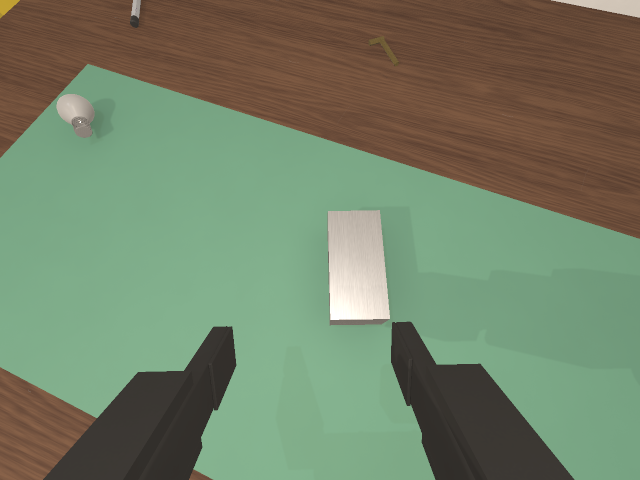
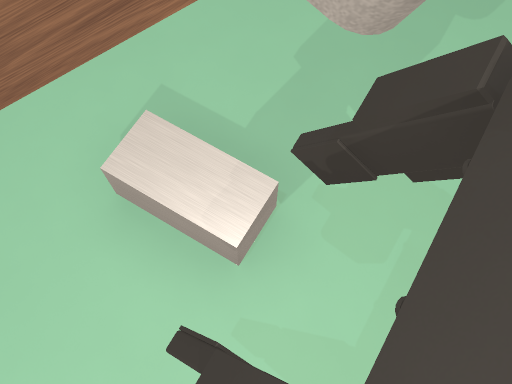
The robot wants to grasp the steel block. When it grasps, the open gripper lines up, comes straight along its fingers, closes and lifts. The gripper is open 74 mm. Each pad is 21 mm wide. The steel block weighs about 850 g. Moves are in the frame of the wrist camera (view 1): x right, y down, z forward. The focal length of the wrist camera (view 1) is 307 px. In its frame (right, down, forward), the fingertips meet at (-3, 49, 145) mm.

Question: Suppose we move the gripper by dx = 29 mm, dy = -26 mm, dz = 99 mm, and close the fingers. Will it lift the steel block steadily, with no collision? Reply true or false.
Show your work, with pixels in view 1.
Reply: Open fingertips: (306, 270) and (399, 267)
Their height above the table: 8 mm
Way in: clear.
The fingers overlap it by 38 mm from their tips.
Width at the pads: 39 mm
Once gripped, the pads press on it head-on.
Weight: about 850 g
Center of mass: (354, 267)
The pads can hold that.
Answer: true
